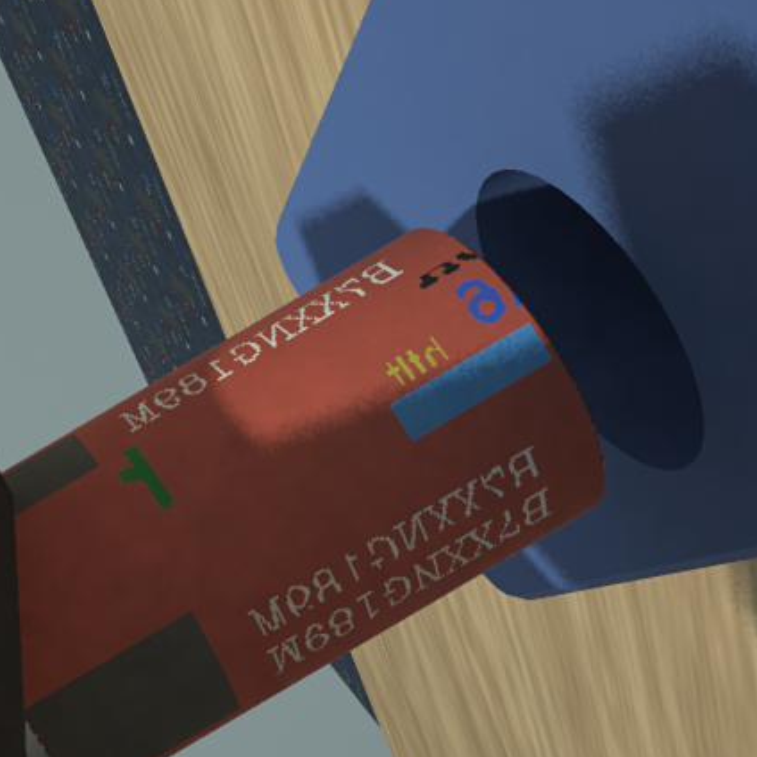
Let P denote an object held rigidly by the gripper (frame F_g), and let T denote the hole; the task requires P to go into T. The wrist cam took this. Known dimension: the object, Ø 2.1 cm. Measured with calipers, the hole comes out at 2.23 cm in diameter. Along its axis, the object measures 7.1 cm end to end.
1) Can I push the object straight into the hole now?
Yes. It's lined up and straight, so slide it straight in.
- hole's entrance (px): [582, 321]
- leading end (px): [501, 367]
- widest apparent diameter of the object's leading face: 332 px
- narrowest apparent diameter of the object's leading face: 109 px
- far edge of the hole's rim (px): [529, 352]
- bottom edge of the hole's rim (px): [680, 469]
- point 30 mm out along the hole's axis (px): [179, 558]

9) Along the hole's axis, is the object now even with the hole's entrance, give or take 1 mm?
no
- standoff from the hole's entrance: 6.0 mm
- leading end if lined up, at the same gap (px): [500, 369]
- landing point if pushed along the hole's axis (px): [583, 318]
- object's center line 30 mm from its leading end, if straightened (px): [98, 605]
